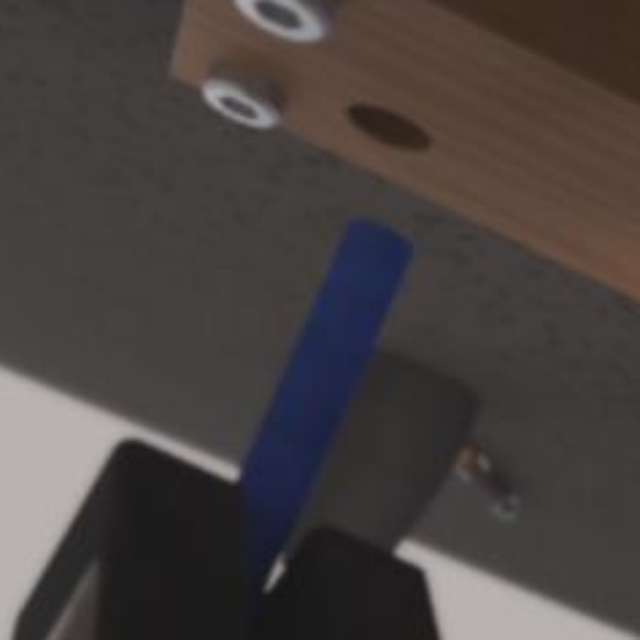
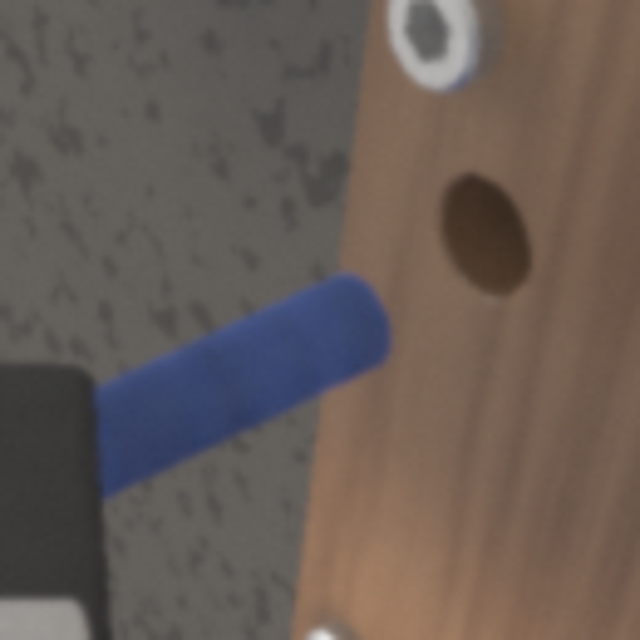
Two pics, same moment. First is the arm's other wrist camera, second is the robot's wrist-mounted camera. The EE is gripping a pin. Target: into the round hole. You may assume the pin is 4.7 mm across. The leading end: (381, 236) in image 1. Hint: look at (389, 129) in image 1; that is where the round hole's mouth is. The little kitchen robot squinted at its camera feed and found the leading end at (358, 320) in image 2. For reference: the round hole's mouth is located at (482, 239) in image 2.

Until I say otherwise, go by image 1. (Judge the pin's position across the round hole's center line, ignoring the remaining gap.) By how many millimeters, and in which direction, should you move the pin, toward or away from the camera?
1.3 mm toward the camera
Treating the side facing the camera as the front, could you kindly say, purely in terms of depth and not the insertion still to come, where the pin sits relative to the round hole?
Behind it
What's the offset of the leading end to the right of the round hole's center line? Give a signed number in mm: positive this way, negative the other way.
2.4
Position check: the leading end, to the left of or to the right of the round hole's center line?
right
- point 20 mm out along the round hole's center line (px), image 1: (266, 409)
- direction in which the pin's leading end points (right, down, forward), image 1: [0.40, -0.91, 0.04]
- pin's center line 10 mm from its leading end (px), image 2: (186, 402)
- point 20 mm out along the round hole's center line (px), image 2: (133, 403)
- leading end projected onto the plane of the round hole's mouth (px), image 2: (460, 272)
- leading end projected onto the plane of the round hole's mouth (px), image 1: (419, 150)
